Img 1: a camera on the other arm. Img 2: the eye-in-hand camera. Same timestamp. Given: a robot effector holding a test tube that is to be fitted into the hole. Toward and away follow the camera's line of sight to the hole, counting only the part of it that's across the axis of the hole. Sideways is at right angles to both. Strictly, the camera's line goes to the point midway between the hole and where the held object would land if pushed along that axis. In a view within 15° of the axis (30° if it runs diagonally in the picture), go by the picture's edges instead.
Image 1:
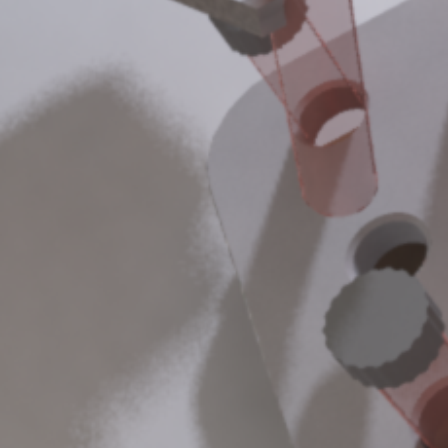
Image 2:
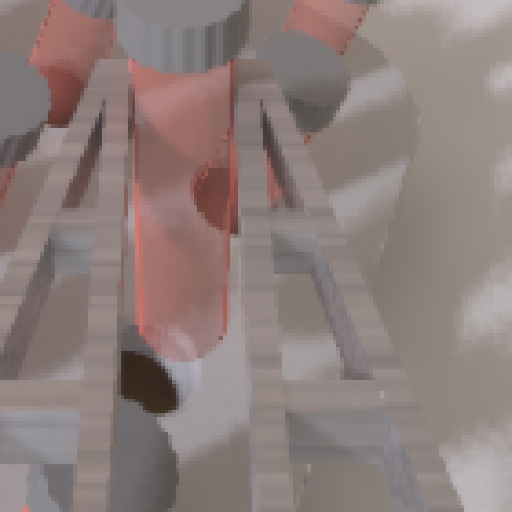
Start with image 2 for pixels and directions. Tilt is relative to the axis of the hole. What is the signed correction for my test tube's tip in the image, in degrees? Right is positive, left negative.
-18°
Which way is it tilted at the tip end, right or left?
right
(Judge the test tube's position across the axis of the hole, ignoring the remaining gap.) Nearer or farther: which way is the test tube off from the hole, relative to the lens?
Nearer
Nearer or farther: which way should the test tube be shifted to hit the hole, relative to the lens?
Farther
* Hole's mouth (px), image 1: (387, 251)
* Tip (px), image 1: (340, 192)
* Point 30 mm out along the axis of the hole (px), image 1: (297, 128)
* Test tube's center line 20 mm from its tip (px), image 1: (321, 79)
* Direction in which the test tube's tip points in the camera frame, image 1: [0.02, 0.69, 0.72]
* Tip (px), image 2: (182, 324)
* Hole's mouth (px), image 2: (150, 364)
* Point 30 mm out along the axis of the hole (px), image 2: (234, 214)
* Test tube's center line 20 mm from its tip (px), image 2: (182, 200)
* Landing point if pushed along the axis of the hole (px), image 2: (148, 385)
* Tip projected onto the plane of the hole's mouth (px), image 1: (377, 241)
